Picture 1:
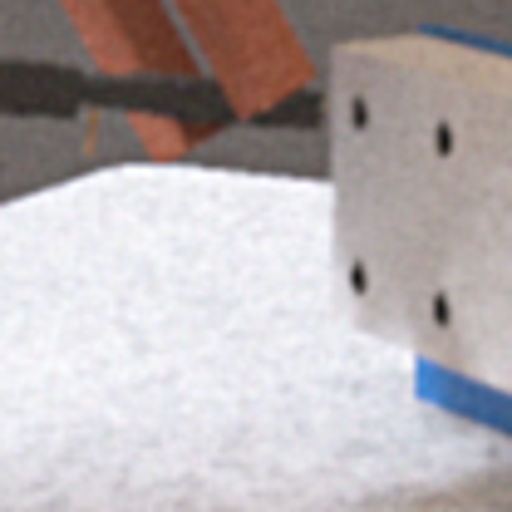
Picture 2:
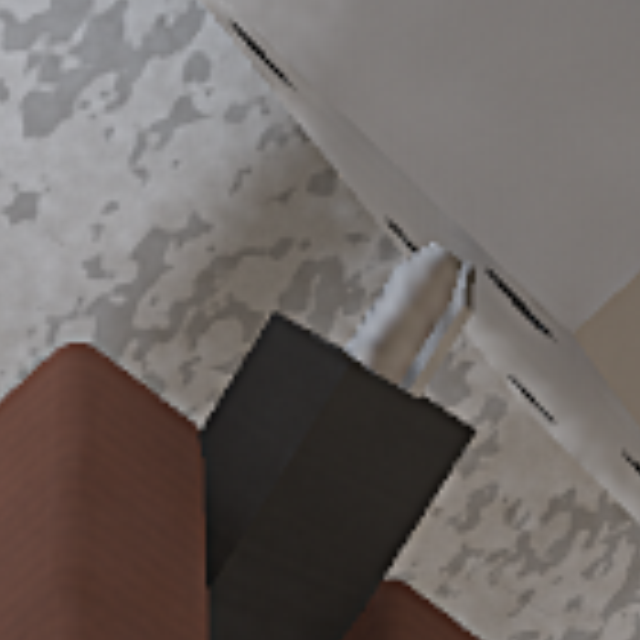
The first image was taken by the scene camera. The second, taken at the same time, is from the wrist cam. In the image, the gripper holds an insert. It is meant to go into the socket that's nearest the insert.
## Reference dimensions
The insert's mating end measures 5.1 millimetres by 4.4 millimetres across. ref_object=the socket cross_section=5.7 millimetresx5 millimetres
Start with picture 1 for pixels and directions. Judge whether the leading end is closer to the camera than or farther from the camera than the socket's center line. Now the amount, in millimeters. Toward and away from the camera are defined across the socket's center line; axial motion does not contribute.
7 mm farther
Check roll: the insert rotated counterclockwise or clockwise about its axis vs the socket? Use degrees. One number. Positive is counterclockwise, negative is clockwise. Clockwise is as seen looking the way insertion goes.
+2
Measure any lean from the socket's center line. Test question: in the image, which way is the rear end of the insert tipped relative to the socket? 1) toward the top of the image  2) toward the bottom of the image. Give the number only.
1
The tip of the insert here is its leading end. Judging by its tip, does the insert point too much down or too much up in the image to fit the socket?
down
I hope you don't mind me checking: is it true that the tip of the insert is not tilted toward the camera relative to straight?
Yes
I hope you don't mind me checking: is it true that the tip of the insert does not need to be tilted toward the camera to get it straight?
No
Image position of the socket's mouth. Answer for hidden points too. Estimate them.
(359, 114)
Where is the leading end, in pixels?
(328, 107)
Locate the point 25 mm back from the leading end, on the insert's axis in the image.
(212, 100)
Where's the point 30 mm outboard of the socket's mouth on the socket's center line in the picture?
(193, 133)
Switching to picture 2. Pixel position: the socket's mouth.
(516, 301)
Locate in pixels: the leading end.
(451, 254)
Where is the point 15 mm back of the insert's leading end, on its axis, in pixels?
(304, 489)
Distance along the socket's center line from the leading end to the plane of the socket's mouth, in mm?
1 mm
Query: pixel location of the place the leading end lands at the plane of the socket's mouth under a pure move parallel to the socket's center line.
(468, 237)
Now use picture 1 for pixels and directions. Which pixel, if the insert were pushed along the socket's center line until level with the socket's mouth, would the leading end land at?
(335, 107)
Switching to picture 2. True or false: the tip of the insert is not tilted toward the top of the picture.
False
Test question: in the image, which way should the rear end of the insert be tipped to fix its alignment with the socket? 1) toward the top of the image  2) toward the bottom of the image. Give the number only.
1
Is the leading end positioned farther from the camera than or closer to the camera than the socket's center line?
Closer
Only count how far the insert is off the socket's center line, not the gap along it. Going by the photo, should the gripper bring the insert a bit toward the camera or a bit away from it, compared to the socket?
A bit away from the camera, 6 mm.
